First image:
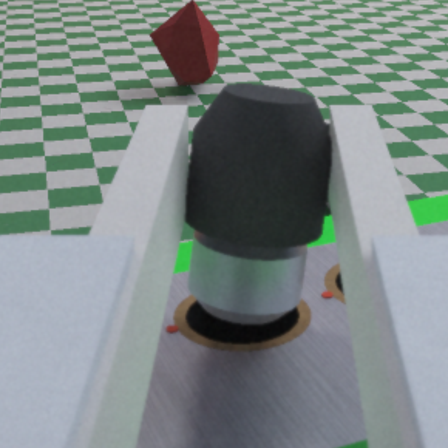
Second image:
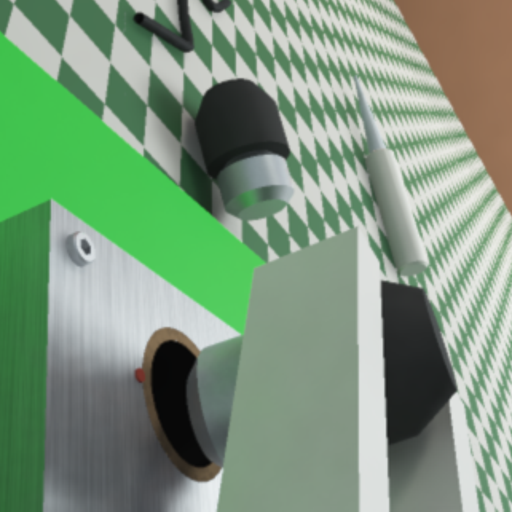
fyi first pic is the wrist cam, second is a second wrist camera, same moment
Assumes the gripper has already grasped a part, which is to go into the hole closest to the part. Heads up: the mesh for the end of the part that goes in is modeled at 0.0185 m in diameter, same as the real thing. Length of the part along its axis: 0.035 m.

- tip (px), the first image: (242, 306)
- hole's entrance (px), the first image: (242, 314)
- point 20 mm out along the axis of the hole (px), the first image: (241, 201)
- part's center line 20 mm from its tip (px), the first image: (257, 186)
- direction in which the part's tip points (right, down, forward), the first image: [-0.13, 0.99, 0.09]
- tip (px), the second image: (205, 416)
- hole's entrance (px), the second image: (187, 402)
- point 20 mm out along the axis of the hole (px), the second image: (307, 356)
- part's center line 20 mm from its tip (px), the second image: (338, 372)
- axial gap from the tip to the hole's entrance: 4 mm
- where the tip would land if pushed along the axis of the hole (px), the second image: (182, 425)
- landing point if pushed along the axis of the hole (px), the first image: (242, 327)
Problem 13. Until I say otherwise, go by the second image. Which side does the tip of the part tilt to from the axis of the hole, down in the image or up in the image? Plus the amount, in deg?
up, 2°
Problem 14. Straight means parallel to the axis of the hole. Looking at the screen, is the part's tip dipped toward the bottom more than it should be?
No
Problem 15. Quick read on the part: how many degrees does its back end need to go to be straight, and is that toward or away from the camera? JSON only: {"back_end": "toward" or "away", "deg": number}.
{"back_end": "toward", "deg": 9}
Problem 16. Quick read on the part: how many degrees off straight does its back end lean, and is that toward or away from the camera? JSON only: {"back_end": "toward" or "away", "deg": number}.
{"back_end": "away", "deg": 9}
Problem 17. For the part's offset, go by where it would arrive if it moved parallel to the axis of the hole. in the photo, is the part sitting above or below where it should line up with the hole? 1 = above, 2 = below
2
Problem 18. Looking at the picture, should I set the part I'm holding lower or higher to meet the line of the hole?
higher
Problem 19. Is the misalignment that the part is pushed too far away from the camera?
No
